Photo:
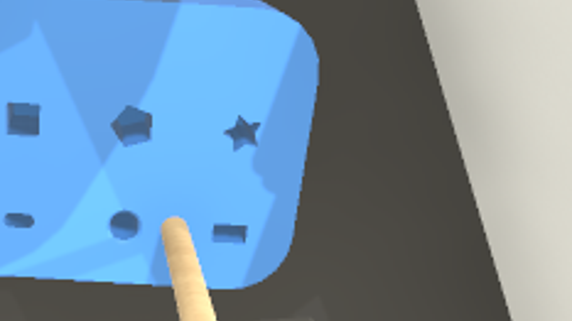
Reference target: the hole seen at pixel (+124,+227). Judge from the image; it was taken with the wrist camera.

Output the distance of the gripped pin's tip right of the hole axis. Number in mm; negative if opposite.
8.9
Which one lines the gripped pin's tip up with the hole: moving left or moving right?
Left
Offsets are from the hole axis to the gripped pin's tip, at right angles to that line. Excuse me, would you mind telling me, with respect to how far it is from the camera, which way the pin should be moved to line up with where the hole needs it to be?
Nearer the camera
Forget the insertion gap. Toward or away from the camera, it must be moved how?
Toward the camera
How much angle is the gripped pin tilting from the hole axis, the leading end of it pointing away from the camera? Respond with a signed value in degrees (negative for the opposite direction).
0
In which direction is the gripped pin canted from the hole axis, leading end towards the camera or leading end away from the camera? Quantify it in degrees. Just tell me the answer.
0 degrees
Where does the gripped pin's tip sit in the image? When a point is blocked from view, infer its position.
(174, 229)
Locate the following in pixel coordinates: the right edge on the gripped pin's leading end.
(187, 227)
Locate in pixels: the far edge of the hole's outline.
(126, 240)
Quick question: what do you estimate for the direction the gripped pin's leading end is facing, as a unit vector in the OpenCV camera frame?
[0.01, -0.35, 0.94]
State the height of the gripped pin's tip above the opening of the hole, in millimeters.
0.2 mm
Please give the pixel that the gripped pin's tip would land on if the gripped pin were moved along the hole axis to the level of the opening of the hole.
(174, 229)
